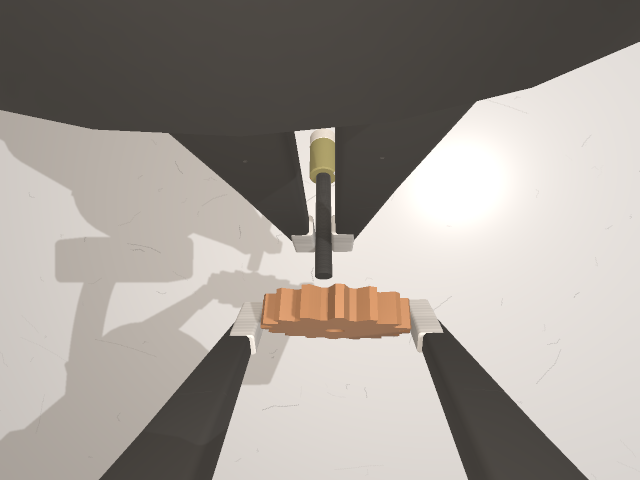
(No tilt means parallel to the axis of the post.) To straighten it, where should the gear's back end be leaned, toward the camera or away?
It should be leaned toward the camera.
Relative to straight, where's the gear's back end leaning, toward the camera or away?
It's leaning away from the camera.
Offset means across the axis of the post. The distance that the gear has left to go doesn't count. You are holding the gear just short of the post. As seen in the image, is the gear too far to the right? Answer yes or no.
Yes
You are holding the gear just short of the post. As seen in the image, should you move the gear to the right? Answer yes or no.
No
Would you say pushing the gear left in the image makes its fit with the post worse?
No
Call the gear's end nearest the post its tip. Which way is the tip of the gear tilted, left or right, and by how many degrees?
Right, 2 degrees
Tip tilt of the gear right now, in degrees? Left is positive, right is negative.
-2°
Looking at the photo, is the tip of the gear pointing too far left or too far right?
It's pointing too far right.
